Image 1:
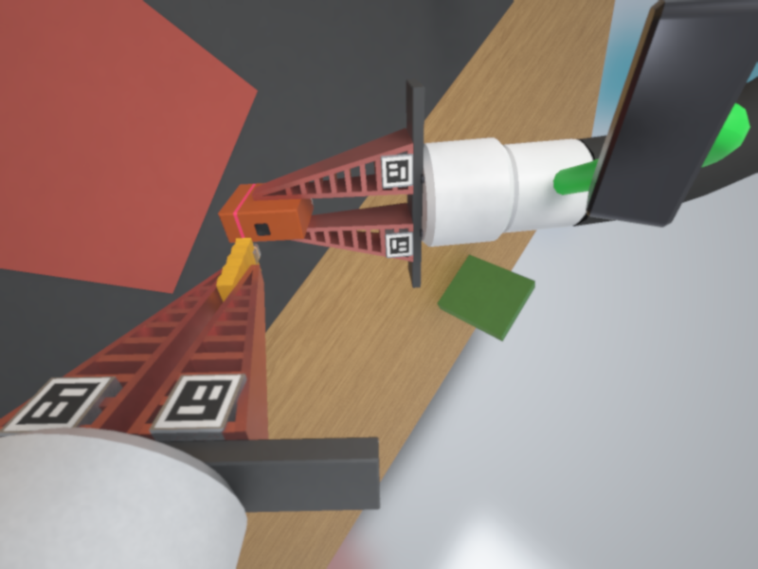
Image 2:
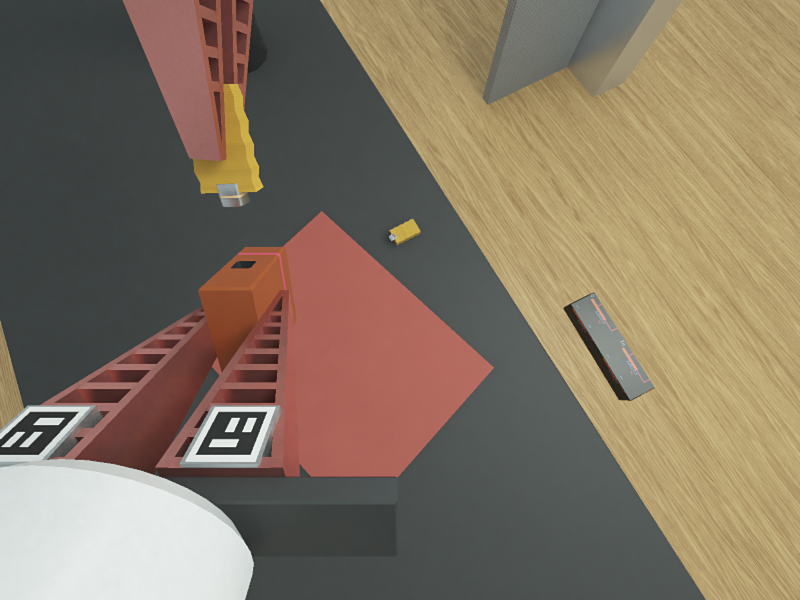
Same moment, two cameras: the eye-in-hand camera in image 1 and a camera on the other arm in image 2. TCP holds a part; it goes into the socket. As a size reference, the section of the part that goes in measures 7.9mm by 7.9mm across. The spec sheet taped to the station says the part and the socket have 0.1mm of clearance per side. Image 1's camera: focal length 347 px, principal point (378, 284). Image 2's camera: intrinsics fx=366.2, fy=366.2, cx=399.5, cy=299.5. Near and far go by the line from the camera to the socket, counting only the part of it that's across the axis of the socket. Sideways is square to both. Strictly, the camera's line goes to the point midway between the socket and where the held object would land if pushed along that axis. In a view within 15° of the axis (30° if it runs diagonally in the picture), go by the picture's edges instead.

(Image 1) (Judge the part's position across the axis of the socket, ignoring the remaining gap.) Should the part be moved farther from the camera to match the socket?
Yes
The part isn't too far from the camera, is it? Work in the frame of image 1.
No, it isn't.
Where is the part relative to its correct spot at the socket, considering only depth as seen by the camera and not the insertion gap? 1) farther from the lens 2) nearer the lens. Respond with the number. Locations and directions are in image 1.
2
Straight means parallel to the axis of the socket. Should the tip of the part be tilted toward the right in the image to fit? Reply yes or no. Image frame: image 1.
yes
